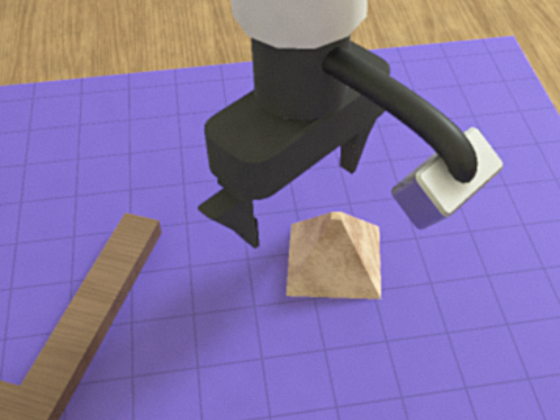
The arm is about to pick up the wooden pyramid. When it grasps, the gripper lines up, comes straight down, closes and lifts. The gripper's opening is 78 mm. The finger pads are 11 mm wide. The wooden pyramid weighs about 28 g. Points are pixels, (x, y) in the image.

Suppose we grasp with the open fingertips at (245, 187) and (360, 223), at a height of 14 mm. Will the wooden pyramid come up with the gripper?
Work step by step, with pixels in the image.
Way in: a finger hits the wooden pyramid at (359, 220).
Answer: No
